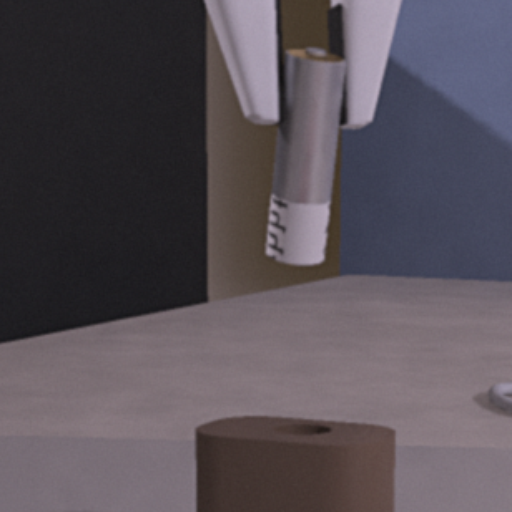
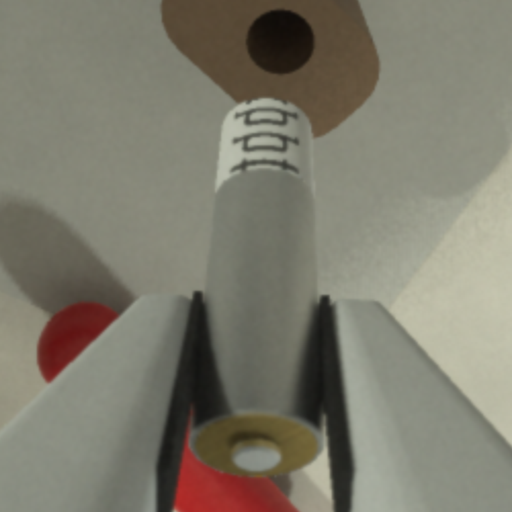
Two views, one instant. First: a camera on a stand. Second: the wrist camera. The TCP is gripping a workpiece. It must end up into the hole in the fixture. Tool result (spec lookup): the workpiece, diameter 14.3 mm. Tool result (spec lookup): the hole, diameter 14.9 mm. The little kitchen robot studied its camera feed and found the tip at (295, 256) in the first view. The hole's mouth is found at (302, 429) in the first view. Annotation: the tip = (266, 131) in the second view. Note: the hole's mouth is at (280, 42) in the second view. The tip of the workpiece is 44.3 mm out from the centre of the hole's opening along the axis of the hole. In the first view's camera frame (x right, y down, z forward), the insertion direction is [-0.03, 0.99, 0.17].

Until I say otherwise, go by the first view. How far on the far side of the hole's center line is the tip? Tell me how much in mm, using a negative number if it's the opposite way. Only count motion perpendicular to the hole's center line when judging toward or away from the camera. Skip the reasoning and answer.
-1
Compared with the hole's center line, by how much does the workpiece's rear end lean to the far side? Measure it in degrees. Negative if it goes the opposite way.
-14
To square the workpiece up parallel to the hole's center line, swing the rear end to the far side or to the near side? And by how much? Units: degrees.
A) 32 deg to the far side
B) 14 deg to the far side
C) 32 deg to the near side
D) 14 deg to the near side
B
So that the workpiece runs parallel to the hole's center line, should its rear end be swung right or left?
Left
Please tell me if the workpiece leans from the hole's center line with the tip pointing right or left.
Left
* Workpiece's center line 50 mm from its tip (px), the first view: (315, 55)
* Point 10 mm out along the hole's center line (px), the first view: (302, 391)
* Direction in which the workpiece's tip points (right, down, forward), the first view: [-0.16, 0.91, 0.39]
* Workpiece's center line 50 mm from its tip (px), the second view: (256, 448)
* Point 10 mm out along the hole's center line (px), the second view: (280, 58)
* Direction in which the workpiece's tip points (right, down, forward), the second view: [-0.01, -0.60, 0.80]
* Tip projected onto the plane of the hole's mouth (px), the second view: (270, 41)
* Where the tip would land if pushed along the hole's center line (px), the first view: (294, 429)
